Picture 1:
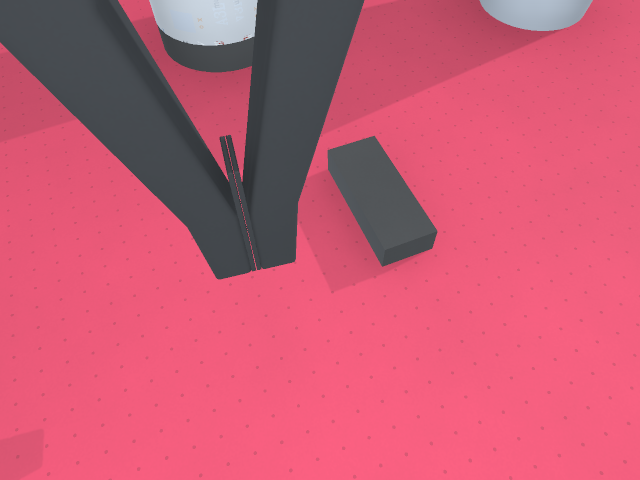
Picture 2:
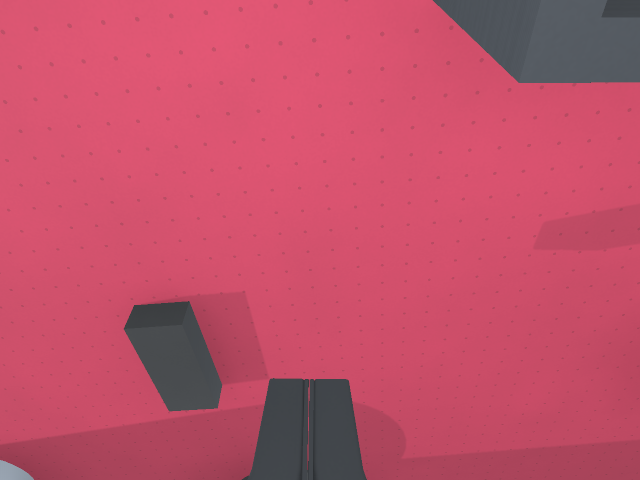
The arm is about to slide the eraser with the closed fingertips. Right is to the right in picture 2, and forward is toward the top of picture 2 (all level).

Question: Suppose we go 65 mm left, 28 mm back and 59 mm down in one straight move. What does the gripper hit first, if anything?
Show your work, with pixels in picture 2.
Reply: Path of the gripper's tip: (309, 390) to (155, 306)
Height above the table: 44 mm to -15 mm
After 51 mm, a finger hits the eraser at (190, 344).
Answer: The eraser
